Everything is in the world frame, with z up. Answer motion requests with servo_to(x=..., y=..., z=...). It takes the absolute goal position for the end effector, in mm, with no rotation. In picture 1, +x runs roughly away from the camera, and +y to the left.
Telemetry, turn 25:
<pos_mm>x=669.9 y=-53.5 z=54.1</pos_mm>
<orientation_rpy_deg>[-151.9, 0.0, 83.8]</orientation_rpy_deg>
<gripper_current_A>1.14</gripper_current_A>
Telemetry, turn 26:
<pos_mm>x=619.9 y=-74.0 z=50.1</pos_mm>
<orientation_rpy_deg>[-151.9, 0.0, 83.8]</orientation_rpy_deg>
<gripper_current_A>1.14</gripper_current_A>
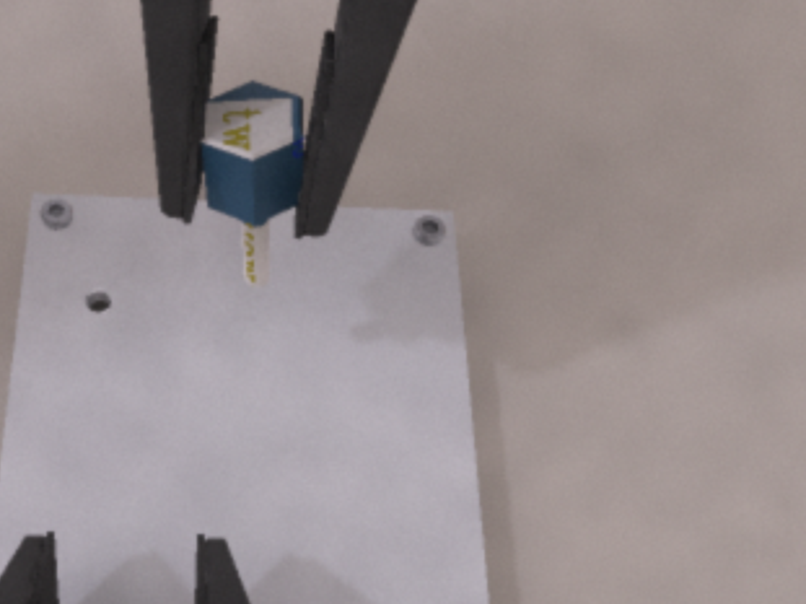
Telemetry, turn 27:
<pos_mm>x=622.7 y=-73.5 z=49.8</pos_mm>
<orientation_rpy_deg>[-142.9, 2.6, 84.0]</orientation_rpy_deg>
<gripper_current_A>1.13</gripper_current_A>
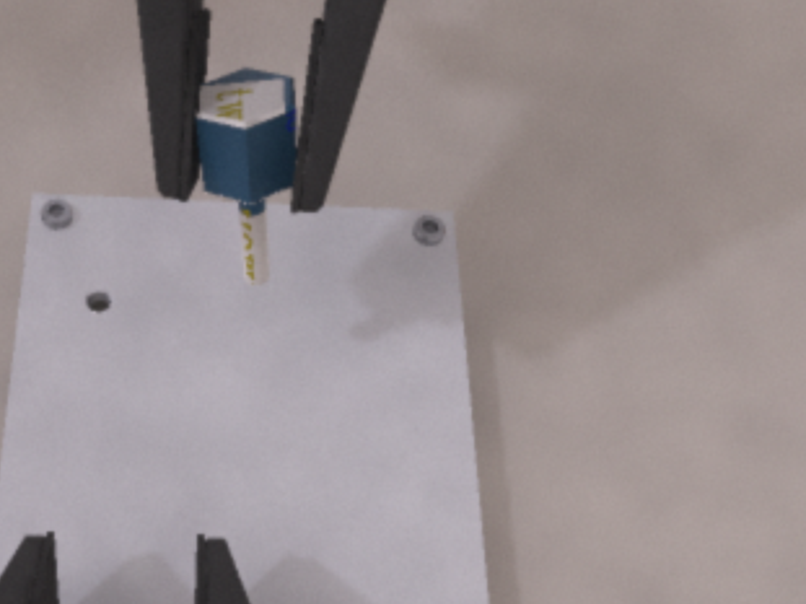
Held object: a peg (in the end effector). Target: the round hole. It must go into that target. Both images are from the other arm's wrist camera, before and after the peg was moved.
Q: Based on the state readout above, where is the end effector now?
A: x=622.7 y=-73.5 z=49.8

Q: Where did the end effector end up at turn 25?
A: x=669.9 y=-53.5 z=54.1

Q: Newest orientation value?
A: [-142.9, 2.6, 84.0]

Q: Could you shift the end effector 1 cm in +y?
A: servo_to(x=622.7, y=-63.5, z=49.8)
